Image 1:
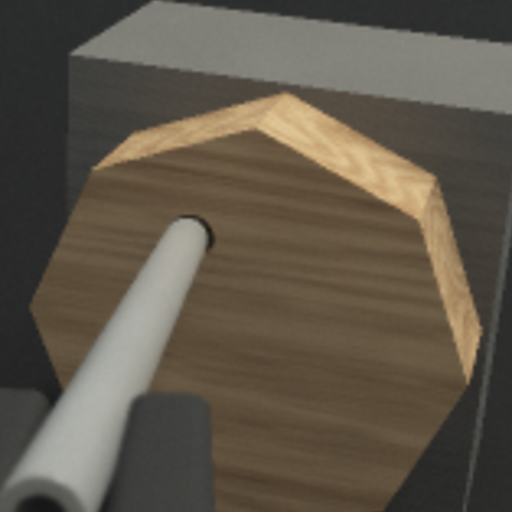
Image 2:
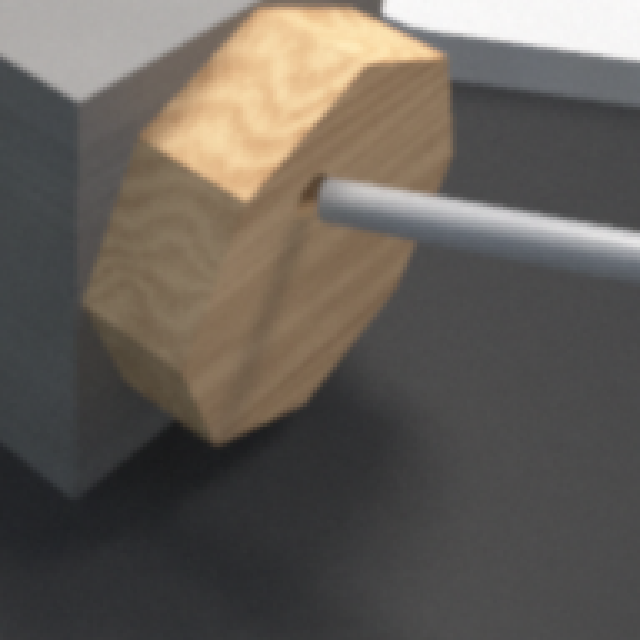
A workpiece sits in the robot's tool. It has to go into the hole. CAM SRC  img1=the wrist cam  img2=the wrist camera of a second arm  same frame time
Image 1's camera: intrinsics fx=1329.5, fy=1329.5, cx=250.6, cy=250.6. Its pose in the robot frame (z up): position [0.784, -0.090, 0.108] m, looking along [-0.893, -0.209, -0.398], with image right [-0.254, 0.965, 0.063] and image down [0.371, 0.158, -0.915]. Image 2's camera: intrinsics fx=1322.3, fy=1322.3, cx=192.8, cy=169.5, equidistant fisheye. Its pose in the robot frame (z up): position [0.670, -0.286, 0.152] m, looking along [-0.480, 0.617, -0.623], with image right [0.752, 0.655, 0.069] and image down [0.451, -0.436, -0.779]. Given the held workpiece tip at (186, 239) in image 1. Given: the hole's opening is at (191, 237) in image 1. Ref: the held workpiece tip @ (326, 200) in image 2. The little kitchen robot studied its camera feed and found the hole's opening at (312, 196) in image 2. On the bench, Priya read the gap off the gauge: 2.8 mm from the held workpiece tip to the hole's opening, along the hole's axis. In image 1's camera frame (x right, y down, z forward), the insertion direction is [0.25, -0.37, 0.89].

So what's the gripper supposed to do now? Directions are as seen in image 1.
Tilt the workpiece's tail end 12° to the left and 13° toward the bottom of the picture, pivoting on its tip. Move the workpiece 0.8 mm toward the bottom of the picture. Then push it straight in.
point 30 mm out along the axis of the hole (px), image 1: (131, 311)
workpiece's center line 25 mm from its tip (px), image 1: (172, 266)
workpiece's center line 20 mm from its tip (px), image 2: (446, 223)
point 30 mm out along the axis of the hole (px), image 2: (470, 288)
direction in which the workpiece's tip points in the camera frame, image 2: [-0.86, -0.16, 0.48]
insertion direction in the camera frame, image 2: [-0.75, -0.45, 0.48]
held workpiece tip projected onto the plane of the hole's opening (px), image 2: (312, 192)
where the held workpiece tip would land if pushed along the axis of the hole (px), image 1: (191, 233)
